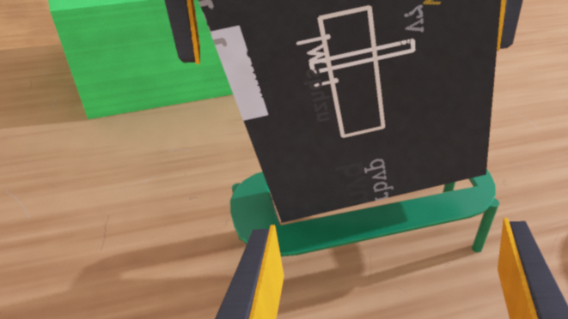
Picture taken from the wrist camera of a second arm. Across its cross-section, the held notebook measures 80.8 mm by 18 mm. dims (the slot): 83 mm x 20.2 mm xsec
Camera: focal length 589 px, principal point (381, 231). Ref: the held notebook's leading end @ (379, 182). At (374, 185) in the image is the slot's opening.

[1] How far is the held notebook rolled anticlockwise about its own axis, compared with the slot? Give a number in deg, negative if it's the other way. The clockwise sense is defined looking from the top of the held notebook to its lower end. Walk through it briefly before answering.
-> Across its lower end, its midline runs from (278, 205) to (478, 158)
Matched to the slot, that would run from (281, 214) to (474, 150)
So it's rolled about 7° clockwise
Answer: -7
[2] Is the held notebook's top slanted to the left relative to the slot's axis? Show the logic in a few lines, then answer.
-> Lower end at (379, 182)
50 mm back along its center line: (366, 81)
If it were straight, that would be at (395, 74)
The difference has a component of 27.4 px to the left
At about 3.07 px/mm, that's 27.4 / 3.07 = 8.9 mm
Its top leans asin(8.9 / 50) = 10° that way, so its lower end points to the right
Answer: yes
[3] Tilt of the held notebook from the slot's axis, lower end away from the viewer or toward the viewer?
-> away
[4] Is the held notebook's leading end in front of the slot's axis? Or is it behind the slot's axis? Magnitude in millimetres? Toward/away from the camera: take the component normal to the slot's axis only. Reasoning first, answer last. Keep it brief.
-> Lower end at (379, 182), slot at (374, 185)
Gap along the axis ≈ 8.4 mm
Pushed straight in, it lands at (377, 196)
Its miss has a component of 10.7 px toward the viewer
Scale that way ≈ 1.76 px/mm
Offset = 10.7 / 1.76 = 6.1 mm
Answer: 6.1 mm in front
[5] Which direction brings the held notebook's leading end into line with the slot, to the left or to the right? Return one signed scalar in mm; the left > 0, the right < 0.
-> 2.0
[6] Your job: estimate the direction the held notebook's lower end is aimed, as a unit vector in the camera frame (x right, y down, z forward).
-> [0.09, 0.59, 0.81]
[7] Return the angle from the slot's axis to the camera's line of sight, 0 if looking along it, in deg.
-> 45
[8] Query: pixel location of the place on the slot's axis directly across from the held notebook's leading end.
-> (376, 170)
